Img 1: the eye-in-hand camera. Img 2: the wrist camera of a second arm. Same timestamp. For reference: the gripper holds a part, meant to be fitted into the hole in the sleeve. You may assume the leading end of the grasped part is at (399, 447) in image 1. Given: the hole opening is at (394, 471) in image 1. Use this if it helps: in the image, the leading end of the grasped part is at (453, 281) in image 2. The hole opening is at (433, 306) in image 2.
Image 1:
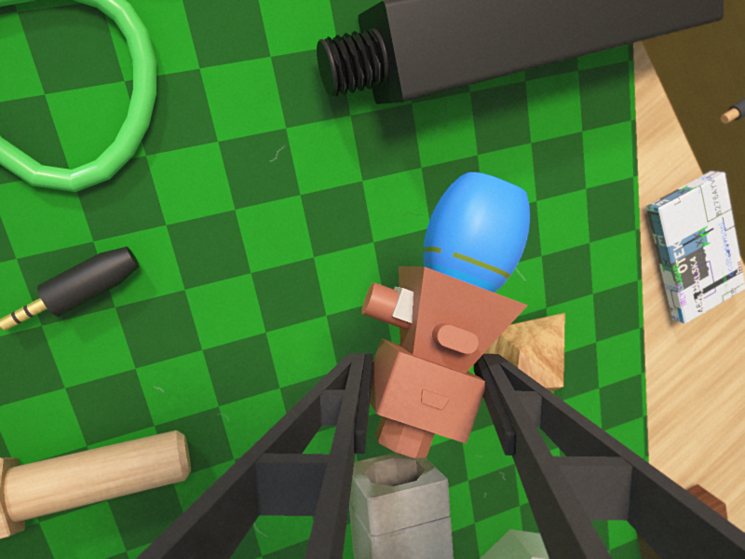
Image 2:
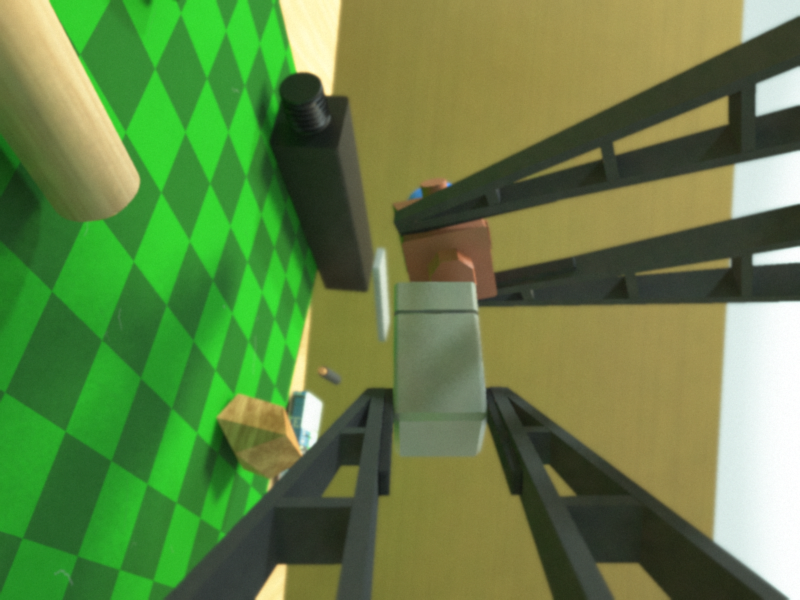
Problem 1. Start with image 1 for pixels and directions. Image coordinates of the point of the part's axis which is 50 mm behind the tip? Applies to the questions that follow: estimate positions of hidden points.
(475, 234)
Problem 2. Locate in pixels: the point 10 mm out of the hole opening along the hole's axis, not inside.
(391, 430)
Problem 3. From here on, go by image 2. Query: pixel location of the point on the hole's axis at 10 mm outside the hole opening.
(432, 274)
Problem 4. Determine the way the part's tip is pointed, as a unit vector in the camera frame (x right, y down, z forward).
[0.02, 0.43, -0.90]
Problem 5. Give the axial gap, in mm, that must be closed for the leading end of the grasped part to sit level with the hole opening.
7.9 mm
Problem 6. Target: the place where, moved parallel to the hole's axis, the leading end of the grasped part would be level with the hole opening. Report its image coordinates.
(454, 305)
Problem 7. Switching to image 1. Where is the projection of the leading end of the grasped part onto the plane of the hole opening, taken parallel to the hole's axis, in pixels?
(402, 480)
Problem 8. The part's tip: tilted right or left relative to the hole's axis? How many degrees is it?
Left, 24 degrees
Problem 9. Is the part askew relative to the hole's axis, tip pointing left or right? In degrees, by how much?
Left, 24 degrees
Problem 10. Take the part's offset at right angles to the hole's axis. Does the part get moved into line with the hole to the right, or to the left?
left
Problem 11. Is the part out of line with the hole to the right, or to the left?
right
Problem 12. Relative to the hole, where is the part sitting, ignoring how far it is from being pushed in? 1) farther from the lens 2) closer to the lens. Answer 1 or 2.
2
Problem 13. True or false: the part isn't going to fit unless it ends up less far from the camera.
False
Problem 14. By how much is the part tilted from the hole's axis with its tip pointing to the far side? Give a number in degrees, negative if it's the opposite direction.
-10
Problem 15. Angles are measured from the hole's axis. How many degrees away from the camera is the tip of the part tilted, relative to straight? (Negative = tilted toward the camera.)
-10°
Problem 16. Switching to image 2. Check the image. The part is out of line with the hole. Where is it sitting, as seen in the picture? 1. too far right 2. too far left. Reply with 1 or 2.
1
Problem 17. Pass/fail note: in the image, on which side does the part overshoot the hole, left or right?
Right
